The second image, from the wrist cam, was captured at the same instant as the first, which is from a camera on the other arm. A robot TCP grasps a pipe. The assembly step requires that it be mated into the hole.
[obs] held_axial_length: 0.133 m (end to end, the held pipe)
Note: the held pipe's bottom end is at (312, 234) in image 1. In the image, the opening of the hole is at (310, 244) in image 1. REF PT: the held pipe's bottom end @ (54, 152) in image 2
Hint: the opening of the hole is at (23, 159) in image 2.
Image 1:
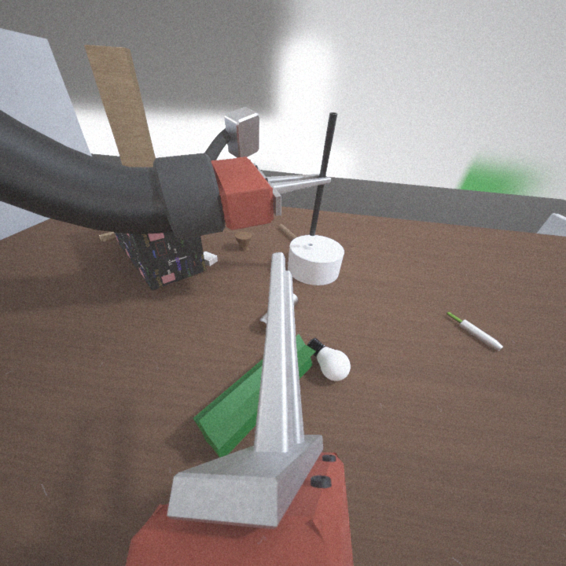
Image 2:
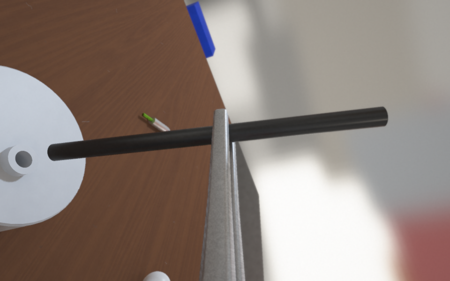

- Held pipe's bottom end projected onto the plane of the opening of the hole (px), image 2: (26, 160)

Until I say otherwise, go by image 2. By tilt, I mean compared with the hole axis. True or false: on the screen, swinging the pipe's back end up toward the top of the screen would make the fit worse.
False

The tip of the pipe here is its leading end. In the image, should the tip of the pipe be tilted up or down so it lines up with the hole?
down
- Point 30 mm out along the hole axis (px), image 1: (313, 223)

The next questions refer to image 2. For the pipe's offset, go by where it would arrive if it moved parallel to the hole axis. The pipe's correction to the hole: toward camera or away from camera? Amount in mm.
Toward camera, 0.8 mm.

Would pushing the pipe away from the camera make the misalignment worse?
Yes
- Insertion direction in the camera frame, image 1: [-0.06, 0.79, 0.61]
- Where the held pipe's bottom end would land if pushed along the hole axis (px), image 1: (310, 245)
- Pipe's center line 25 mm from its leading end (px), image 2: (108, 146)
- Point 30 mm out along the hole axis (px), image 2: (79, 142)

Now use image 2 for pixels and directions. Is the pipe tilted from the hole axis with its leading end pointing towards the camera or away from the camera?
Towards

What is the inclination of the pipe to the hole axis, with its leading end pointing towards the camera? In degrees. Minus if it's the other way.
5
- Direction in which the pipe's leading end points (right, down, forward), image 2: [-0.99, 0.10, 0.13]
